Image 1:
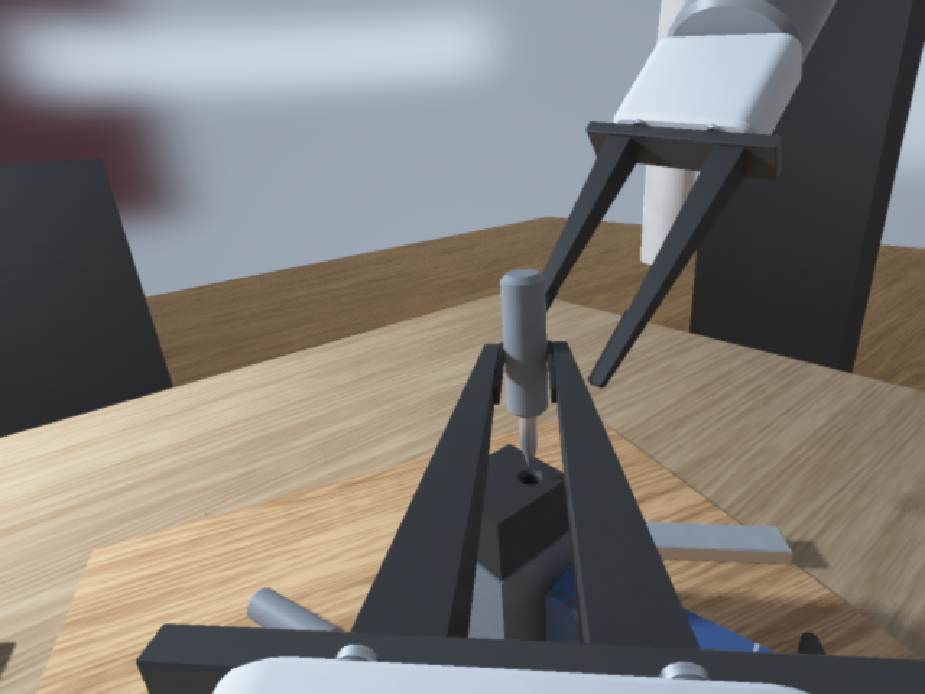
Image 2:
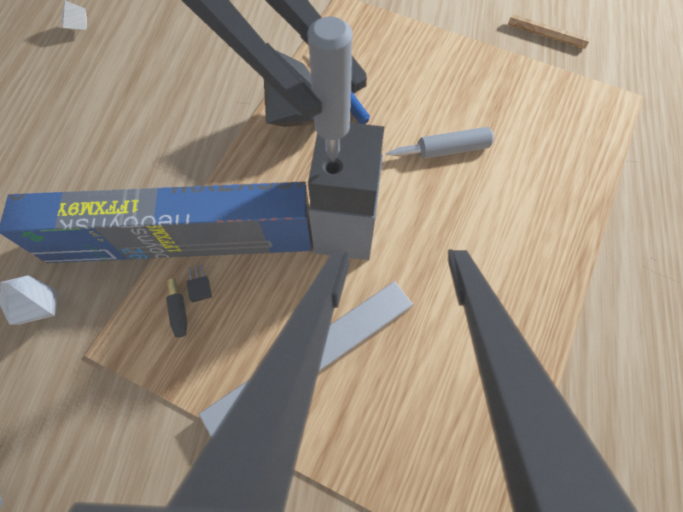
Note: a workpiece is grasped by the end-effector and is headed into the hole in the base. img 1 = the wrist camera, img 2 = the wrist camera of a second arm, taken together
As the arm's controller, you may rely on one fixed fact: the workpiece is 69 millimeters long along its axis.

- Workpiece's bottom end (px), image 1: [530, 467]
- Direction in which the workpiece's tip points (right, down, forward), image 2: [0.00, 0.39, 0.92]
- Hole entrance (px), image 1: [530, 477]
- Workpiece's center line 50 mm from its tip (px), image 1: [524, 332]
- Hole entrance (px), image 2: [332, 166]
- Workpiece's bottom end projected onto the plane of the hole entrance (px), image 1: [530, 476]
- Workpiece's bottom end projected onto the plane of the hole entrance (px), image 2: [333, 166]
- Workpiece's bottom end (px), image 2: [333, 161]
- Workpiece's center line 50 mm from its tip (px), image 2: [331, 75]
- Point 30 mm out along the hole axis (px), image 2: [331, 121]
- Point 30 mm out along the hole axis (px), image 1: [527, 401]
